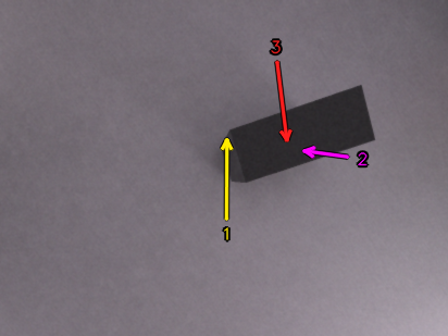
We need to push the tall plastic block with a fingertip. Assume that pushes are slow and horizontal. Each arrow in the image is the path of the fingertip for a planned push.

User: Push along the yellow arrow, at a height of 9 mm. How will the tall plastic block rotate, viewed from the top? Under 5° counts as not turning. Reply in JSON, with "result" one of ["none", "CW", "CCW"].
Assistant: {"result": "CW"}
